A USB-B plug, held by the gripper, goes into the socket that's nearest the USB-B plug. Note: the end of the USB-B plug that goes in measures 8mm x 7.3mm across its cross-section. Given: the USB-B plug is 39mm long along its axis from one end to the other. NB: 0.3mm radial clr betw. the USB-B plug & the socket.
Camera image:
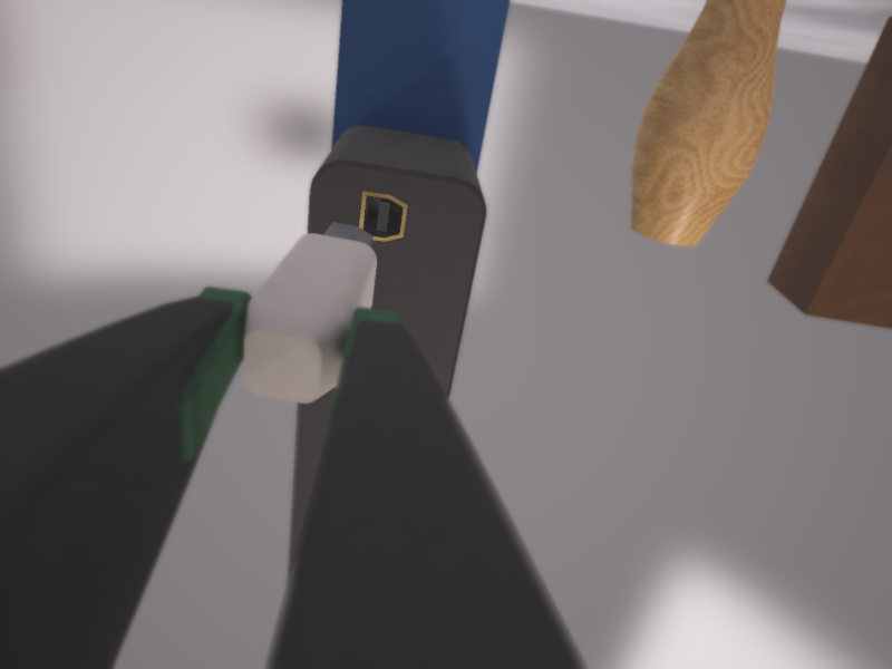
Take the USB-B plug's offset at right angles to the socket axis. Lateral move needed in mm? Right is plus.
4.4 mm
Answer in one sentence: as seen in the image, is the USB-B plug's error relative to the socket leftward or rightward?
Its error is leftward.
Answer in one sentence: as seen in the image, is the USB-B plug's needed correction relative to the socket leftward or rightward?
Its needed correction is rightward.
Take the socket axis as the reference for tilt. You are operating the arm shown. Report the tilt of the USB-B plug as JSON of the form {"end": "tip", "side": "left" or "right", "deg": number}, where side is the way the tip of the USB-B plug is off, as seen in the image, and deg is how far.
{"end": "tip", "side": "right", "deg": 5}
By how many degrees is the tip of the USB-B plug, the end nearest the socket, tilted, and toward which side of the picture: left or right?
5° to the right
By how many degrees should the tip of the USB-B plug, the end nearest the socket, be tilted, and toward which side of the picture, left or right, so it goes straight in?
5° to the left
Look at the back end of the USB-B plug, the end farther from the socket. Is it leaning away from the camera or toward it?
Away
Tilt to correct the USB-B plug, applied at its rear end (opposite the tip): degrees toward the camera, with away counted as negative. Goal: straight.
3°
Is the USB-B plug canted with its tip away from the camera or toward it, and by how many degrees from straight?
Tip toward the camera, 3°
